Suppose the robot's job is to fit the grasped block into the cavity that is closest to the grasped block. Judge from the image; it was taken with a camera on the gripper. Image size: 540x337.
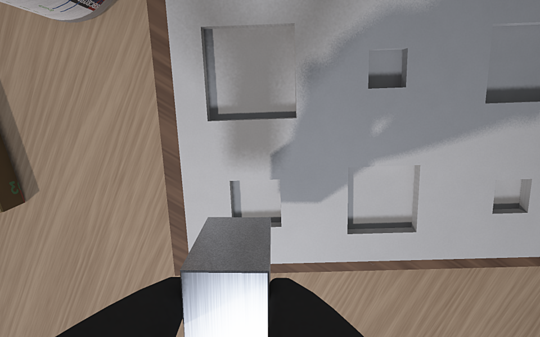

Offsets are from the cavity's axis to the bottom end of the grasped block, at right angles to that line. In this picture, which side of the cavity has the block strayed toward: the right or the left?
It has strayed toward the left.
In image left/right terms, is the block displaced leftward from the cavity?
Yes
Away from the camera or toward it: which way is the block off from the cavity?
away
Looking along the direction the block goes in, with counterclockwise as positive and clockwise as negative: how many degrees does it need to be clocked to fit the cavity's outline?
2°
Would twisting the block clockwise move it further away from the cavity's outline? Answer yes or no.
Yes
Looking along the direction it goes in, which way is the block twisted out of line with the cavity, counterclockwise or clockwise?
It's twisted 2° clockwise out of line.
